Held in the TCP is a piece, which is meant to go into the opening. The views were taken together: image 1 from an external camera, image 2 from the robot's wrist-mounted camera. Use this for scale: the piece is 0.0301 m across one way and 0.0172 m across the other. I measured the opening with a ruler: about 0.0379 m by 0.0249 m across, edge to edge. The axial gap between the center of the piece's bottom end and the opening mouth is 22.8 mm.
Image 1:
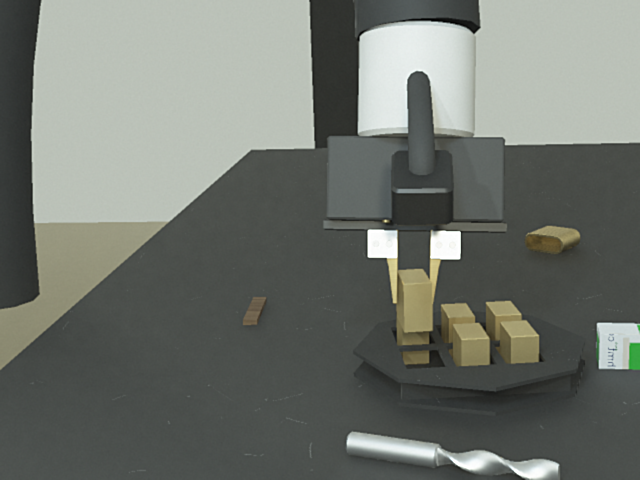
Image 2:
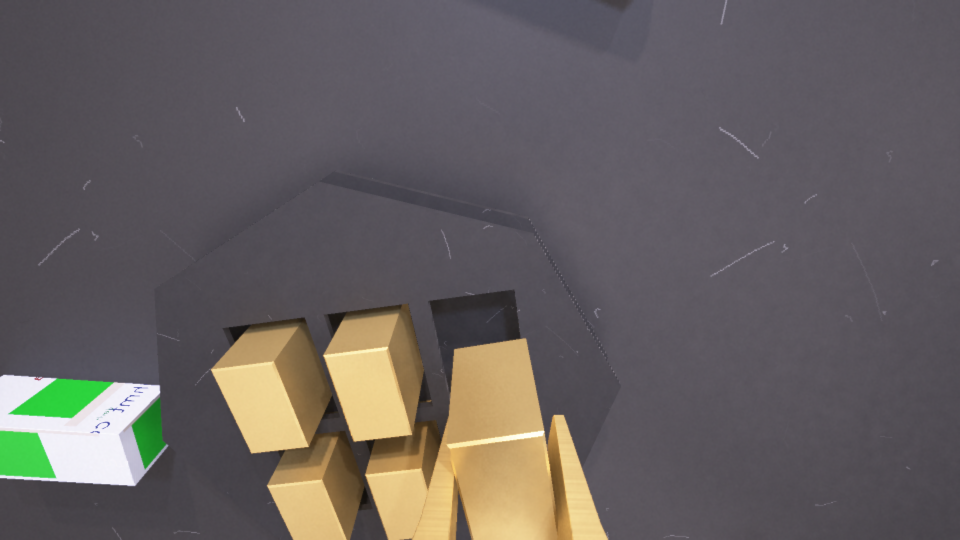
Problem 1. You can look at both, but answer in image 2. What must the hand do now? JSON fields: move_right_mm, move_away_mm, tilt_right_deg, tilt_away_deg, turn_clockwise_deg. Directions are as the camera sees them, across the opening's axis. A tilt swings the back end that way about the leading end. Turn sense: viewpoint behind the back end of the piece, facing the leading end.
{"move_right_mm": -4.8, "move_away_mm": 2.6, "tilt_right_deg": 0, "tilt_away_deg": 1, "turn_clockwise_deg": 2}

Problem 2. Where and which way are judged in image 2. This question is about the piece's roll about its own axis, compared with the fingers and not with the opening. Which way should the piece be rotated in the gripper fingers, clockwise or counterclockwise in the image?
Clockwise

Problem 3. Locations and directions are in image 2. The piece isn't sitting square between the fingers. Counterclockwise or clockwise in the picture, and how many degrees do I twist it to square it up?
Clockwise, 10°

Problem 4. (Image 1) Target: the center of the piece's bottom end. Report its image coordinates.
(414, 324)

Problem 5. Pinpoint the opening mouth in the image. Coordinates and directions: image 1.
(422, 357)

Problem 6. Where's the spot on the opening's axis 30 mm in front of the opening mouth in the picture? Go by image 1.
(421, 311)

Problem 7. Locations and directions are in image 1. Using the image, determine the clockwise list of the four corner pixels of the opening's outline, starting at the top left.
(398, 348), (437, 346), (447, 366), (406, 369)

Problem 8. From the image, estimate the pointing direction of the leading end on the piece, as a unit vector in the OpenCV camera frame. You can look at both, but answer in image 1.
[0.04, 0.97, 0.25]

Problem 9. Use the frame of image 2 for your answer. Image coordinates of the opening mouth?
(480, 350)

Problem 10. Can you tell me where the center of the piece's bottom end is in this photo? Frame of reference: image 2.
(499, 393)

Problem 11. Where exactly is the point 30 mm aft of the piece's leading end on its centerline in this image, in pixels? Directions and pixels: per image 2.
(507, 496)

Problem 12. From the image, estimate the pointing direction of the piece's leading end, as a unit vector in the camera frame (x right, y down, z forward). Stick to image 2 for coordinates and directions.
[-0.01, -0.39, 0.92]

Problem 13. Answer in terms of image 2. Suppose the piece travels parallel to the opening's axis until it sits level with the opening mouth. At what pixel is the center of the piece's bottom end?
(496, 342)

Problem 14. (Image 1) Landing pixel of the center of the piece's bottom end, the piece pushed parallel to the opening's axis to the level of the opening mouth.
(414, 358)

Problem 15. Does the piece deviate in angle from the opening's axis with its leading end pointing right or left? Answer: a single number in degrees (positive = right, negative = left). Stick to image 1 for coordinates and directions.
0
